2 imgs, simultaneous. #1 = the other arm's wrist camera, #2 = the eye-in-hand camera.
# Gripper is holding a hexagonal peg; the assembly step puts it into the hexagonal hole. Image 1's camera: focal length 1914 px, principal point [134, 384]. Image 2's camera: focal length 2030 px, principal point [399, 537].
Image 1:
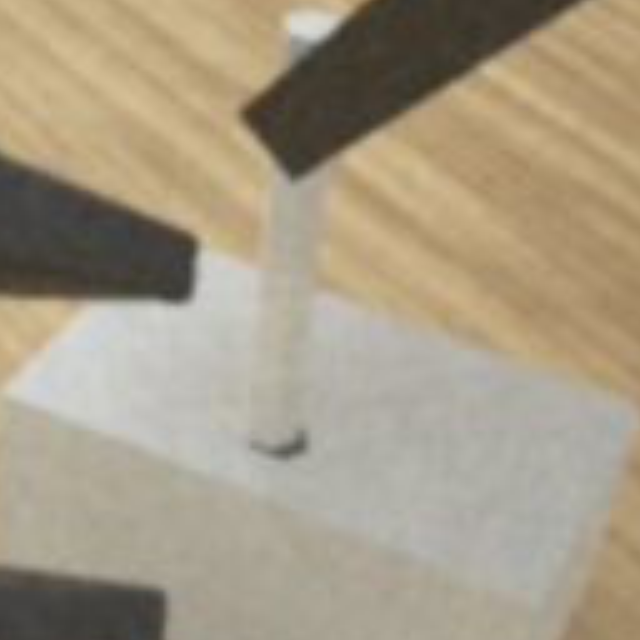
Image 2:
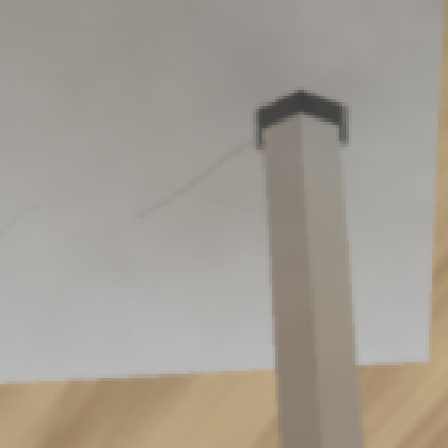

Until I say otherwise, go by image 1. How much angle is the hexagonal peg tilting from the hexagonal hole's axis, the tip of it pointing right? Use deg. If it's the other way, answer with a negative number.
2
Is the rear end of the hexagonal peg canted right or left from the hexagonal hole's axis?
left
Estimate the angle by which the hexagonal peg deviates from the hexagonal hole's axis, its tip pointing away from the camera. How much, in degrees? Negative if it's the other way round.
-1
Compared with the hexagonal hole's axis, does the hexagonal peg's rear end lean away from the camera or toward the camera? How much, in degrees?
1° away
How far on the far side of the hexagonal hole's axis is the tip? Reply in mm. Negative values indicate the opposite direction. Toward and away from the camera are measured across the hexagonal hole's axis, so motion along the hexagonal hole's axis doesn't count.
0.6
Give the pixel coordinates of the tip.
[269, 430]
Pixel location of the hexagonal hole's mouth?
[279, 436]
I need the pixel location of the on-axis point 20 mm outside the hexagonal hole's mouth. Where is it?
[299, 318]
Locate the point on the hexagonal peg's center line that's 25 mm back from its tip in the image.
[286, 279]
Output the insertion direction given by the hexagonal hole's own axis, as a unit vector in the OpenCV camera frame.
[-0.08, 0.79, 0.61]
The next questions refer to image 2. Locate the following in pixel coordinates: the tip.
[301, 142]
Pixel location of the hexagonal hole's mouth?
[301, 128]
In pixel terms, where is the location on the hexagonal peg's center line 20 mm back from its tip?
[313, 319]
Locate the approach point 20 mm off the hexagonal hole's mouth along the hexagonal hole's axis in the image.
[313, 299]
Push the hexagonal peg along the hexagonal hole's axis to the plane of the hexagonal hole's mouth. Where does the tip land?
[301, 140]
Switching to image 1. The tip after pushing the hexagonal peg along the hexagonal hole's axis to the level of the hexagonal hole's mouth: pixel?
[269, 432]
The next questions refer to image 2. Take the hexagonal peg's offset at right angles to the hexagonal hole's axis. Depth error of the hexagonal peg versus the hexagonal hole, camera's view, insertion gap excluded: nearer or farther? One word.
farther
